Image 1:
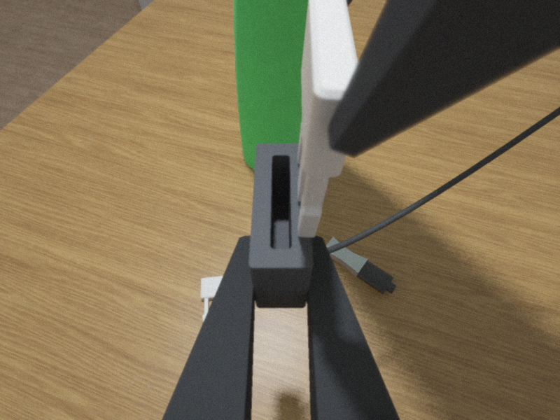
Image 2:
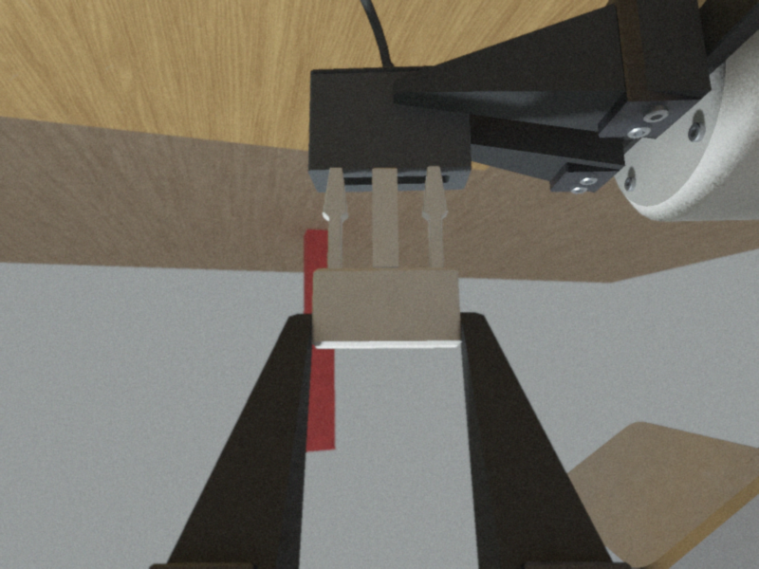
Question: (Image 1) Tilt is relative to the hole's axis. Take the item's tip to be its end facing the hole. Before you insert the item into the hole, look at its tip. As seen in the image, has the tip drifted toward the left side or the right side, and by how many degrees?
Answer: The left side, 2 degrees
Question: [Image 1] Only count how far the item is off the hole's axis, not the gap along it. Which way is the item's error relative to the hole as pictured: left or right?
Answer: Right
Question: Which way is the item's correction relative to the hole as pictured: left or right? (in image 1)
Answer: Left
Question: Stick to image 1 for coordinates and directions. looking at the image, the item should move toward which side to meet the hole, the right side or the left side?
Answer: the left side
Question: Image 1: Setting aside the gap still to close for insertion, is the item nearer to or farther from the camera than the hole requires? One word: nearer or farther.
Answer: farther
